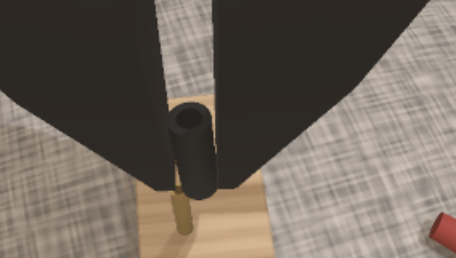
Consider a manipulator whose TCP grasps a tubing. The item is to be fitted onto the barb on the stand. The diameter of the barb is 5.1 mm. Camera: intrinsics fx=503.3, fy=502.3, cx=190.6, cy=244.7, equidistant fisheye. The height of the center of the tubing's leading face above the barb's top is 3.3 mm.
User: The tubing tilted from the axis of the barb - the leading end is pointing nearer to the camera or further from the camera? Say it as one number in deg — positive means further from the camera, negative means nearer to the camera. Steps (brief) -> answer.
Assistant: If it were straight, the tubing would be seen about 26° from end-on
It's seen about 33° from end-on
Its tail end leans 33 - 26 = 7° further from the camera, so its leading end points nearer to the camera
So: -7
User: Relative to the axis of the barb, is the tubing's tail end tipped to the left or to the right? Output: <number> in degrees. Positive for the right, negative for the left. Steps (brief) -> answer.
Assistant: Leading end at [199, 184]
20 mm back along its center line: [191, 134]
If it were straight, that would be at [196, 143]
The difference has a component of 3.6 px to the left
At about 4.74 px/mm, that's 3.6 / 4.74 = 0.8 mm
Its tail end leans asin(0.8 / 20) = 2° that way, so its leading end points to the right
So: -2
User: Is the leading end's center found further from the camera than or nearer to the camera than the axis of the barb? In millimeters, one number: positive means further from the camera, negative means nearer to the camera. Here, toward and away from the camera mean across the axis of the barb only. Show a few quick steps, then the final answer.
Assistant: Leading end at [199, 184], barb at [178, 190]
Gap along the axis ≈ 3.3 mm
Pushed straight on, it lands at [200, 190]
Its miss has a component of 3.2 px nearer to the camera
Scale that way ≈ 3.57 px/mm
Offset = 3.2 / 3.57 = 0.9 mm
So: -0.9
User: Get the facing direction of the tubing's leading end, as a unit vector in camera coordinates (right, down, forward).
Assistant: [0.10, 0.43, 0.90]
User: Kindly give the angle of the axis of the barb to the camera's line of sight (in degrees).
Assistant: 26°
